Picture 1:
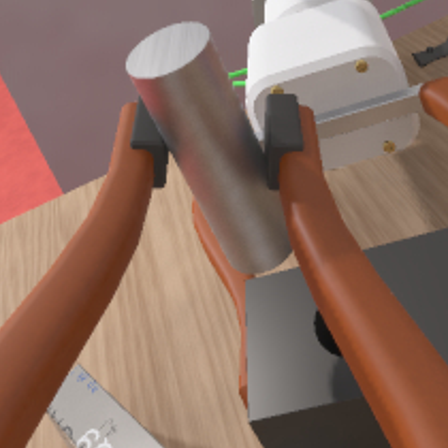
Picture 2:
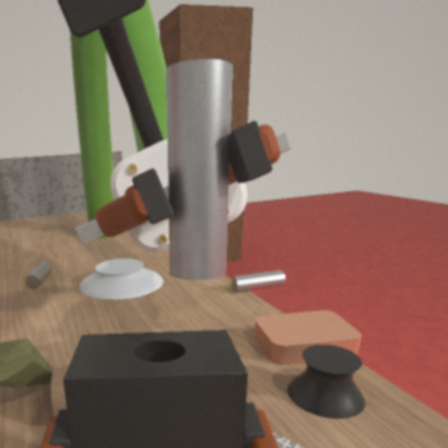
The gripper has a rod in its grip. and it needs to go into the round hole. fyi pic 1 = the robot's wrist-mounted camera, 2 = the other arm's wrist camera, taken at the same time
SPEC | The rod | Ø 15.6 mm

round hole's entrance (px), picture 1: [350, 319]
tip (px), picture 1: [261, 239]
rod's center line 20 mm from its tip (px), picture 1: [226, 169]
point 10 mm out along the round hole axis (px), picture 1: [336, 289]
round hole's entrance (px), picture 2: [159, 350]
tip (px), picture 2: [197, 273]
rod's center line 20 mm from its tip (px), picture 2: [198, 197]
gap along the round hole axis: 24.9 mm
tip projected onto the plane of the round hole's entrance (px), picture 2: [197, 354]
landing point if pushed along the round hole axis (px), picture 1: [298, 316]

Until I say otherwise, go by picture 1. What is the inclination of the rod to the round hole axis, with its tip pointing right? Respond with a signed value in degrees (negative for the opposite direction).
0

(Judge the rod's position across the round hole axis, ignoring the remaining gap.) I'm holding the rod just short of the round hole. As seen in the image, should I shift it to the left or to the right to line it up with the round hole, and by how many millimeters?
To the right, 9.7 mm

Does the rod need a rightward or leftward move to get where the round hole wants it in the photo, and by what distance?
Rightward, 9.7 mm

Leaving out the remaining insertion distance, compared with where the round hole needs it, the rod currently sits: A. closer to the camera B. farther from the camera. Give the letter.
B

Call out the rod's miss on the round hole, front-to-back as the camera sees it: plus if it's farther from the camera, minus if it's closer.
+6.4 mm
